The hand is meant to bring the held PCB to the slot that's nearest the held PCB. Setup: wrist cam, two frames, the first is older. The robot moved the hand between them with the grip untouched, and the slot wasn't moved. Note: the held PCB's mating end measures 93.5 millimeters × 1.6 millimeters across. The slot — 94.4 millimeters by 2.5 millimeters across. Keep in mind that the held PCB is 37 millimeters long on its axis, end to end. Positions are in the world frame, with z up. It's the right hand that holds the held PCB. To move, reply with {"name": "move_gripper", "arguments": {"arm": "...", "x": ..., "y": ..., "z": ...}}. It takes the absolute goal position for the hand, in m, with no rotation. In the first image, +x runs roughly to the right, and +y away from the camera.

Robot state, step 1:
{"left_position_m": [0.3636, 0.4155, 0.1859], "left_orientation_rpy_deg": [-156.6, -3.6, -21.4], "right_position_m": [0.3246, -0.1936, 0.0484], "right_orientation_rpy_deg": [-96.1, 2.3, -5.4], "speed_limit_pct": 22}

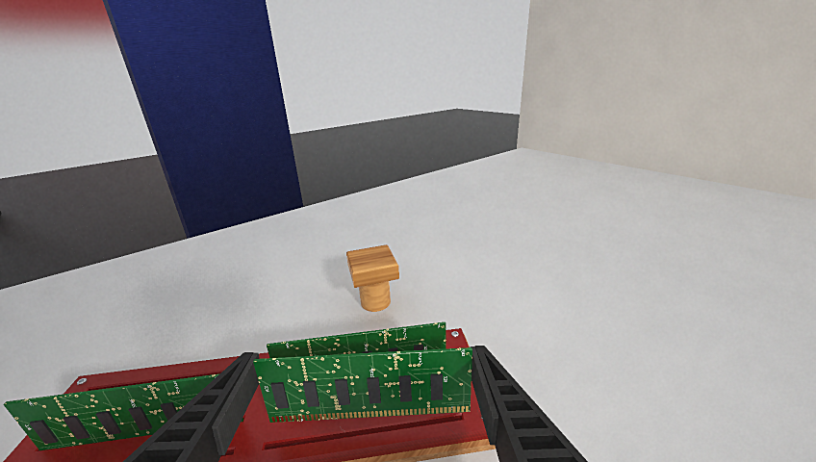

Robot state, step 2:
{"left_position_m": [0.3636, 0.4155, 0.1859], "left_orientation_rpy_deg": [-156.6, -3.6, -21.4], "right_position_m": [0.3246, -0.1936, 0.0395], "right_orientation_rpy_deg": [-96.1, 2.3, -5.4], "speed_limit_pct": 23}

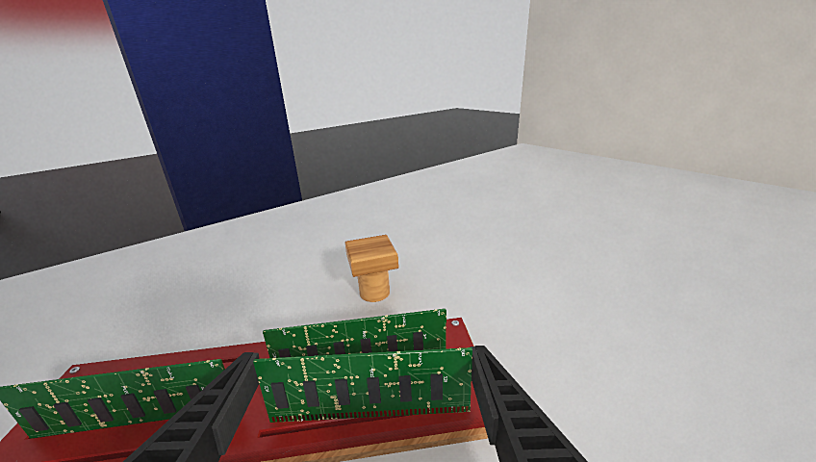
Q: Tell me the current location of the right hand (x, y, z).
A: [0.3246, -0.1936, 0.0395]
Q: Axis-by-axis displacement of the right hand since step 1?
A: [0.0000, 0.0000, -0.0089]
